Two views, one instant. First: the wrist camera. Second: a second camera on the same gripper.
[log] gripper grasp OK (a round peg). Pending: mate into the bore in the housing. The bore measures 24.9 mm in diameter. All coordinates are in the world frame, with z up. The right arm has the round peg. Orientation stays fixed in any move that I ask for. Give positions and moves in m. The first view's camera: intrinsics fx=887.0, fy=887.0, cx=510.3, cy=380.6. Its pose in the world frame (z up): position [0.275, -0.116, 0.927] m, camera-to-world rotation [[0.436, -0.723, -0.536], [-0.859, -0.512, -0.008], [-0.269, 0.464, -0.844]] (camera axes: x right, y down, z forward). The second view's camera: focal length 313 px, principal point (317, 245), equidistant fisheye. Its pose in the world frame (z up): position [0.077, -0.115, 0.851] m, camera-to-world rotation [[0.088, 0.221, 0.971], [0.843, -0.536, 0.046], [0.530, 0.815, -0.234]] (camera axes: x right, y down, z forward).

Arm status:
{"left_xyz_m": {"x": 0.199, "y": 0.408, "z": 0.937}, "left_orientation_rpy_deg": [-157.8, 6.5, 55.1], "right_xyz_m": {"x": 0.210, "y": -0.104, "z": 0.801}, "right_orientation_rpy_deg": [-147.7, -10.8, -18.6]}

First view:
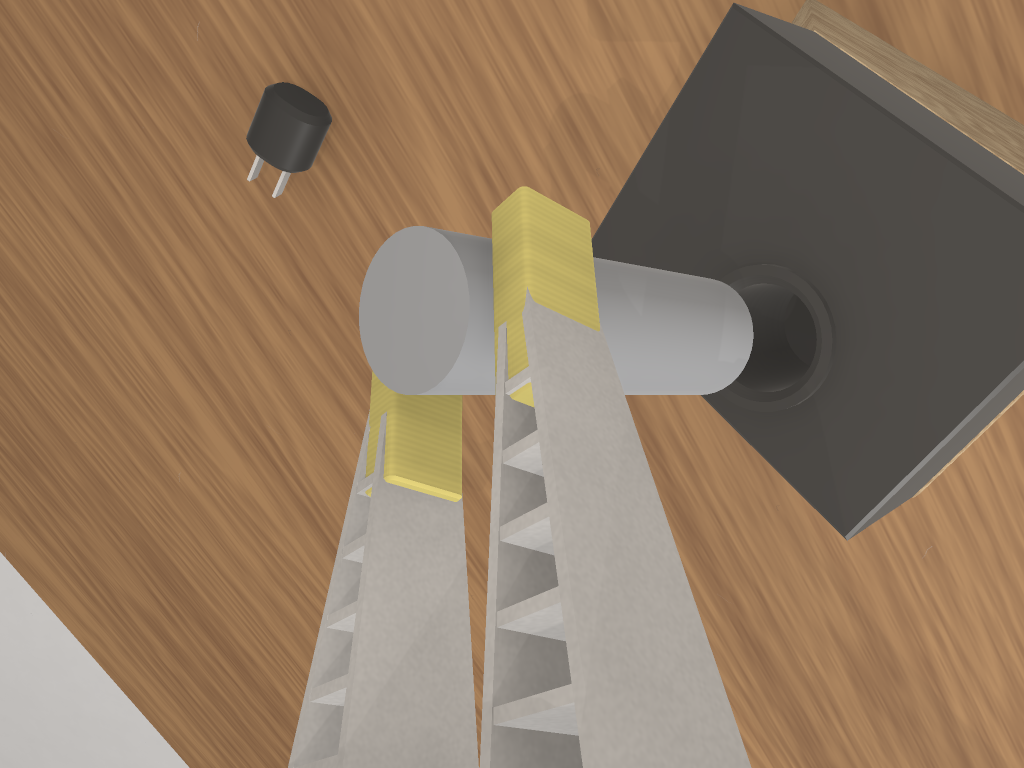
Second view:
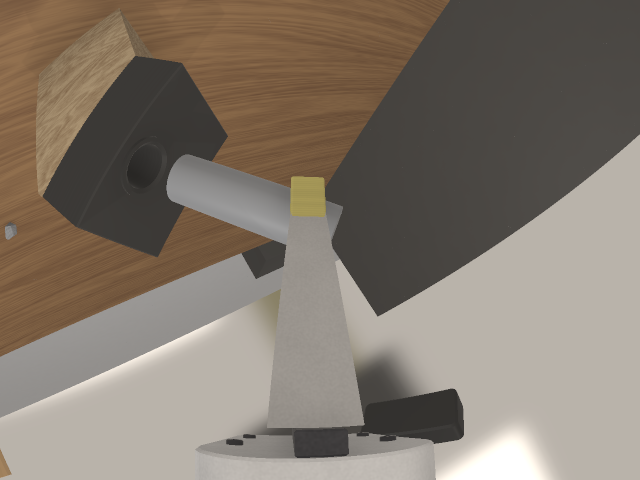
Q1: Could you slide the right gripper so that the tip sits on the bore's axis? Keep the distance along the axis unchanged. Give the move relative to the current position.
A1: {"x": -0.001, "y": -0.003, "z": 0.002}
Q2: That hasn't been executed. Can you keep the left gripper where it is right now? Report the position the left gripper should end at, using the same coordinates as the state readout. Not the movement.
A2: {"x": 0.199, "y": 0.408, "z": 0.937}
